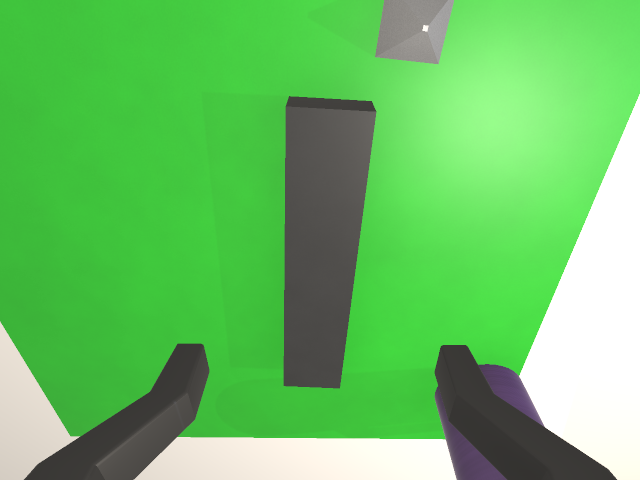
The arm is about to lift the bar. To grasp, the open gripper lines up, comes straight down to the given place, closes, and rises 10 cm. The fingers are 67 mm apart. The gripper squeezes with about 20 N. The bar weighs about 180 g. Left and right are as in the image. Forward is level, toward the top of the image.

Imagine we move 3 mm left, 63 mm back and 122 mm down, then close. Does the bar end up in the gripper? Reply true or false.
true

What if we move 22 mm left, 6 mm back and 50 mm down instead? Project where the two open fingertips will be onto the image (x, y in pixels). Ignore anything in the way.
(187, 271) and (351, 272)

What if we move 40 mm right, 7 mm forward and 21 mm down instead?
(342, 295) and (548, 296)

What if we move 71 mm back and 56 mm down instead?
(256, 365) and (387, 365)

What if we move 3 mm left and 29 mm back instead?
(210, 417) and (412, 419)
